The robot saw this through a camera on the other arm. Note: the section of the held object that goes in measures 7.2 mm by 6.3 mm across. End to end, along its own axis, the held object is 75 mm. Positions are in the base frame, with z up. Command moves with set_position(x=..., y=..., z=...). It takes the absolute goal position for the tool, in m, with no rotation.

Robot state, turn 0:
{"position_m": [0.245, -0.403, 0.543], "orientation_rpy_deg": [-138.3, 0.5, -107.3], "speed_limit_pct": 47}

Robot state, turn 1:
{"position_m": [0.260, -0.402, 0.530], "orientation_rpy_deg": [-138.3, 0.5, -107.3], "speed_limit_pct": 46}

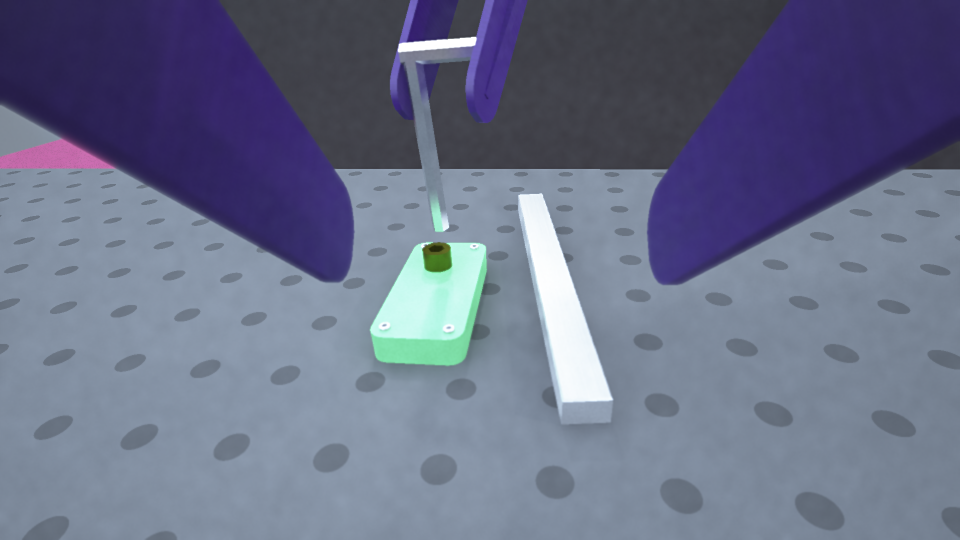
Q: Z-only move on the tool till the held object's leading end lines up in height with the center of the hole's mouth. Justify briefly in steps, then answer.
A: Now at [0.260, -0.402, 0.530]
Move by [0.000, 0.000, -0.010]
x: 0.260 + 0.000 = 0.260
y: -0.402 + 0.000 = -0.402
z: 0.530 - 0.010 = 0.520
Final answer: set_position(x=0.260, y=-0.402, z=0.520)
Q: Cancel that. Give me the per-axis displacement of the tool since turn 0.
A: [0.015, 0.001, -0.013]
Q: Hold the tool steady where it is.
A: set_position(x=0.260, y=-0.402, z=0.530)
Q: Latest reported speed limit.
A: 46%
